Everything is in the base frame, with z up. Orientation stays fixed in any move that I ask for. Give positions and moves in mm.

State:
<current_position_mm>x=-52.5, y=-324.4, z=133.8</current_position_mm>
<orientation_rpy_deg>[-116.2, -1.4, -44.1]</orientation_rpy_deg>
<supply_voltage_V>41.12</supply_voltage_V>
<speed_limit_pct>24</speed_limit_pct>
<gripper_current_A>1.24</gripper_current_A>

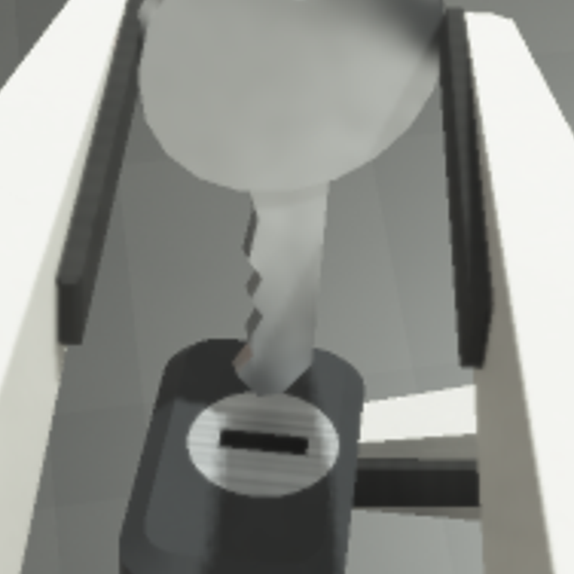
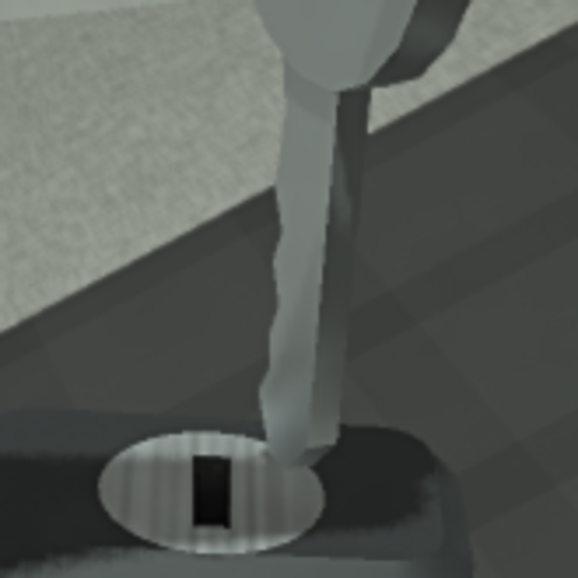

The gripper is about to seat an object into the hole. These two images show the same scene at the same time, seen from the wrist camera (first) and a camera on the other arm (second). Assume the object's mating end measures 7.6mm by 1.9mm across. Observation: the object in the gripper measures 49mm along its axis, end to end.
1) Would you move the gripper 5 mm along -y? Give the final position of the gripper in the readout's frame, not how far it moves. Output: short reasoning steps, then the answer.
Now at x=-52.5, y=-324.4, z=133.8
Move by x=0.0, y=-5.0, z=0.0
x: -52.5 + 0.0 = -52.5
y: -324.4 - 5.0 = -329.4
z: 133.8 + 0.0 = 133.8
So: x=-52.5, y=-329.4, z=133.8
